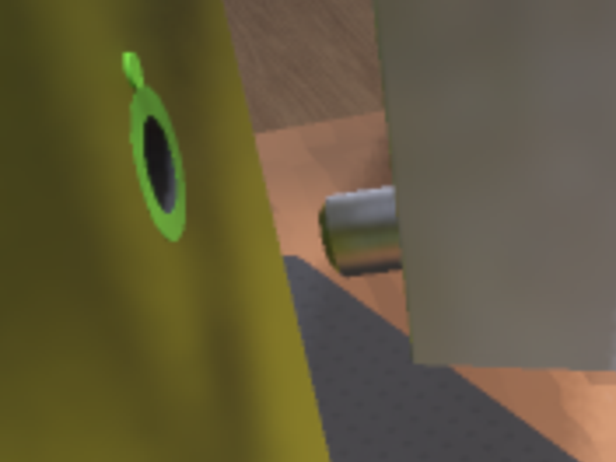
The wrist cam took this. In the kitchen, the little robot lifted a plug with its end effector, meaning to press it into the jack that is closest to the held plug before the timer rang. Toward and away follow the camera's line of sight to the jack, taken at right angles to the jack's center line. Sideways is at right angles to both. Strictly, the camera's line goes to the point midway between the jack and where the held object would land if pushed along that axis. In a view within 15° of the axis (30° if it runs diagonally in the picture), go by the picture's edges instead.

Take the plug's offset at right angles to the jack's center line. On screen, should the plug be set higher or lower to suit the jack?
higher
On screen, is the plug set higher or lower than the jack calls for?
lower
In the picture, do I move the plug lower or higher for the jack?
Move it higher in the picture.
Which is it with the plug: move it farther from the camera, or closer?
Move it closer to the camera, 2.6 mm.
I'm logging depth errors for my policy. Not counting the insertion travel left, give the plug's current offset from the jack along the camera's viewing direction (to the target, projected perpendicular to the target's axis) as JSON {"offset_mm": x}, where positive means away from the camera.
{"offset_mm": 2.6}
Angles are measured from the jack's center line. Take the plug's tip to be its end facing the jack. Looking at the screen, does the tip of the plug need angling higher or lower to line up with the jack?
Higher
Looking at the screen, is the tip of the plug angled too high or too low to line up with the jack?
Too low
